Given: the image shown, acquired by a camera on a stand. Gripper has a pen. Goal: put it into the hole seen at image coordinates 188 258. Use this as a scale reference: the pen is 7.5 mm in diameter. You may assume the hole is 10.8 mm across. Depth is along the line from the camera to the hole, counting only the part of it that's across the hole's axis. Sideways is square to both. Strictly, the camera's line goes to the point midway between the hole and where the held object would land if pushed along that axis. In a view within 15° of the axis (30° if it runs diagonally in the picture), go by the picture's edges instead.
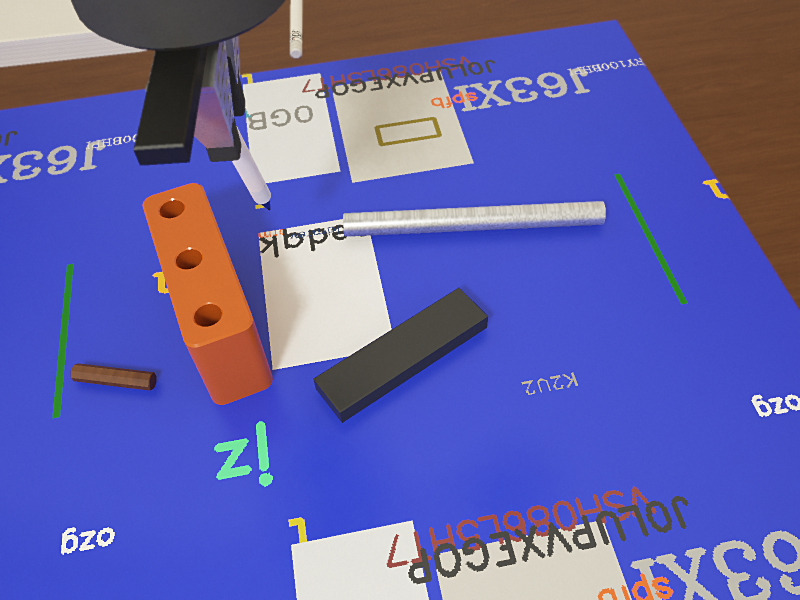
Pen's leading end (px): (269, 209)
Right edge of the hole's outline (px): (201, 254)
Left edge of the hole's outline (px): (175, 262)
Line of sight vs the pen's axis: 29°
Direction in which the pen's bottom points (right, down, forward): [0.07, 0.32, 0.94]
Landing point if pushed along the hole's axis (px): (270, 213)
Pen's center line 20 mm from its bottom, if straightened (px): (260, 175)

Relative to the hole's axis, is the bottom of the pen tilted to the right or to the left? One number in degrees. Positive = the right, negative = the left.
+8

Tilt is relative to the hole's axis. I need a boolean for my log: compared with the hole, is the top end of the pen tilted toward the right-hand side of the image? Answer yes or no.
no

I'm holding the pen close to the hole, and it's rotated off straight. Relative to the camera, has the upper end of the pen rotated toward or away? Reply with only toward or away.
toward

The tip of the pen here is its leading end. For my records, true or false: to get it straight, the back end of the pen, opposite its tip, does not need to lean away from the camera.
False

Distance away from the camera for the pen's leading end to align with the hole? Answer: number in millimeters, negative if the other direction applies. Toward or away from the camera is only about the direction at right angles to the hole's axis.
-11.6

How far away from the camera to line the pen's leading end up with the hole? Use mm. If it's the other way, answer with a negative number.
-11.6
